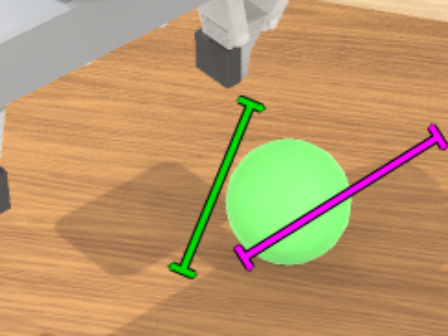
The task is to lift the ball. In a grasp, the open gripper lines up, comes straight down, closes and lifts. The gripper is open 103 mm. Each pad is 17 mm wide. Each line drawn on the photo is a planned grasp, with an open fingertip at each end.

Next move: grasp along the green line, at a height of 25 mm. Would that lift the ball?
No
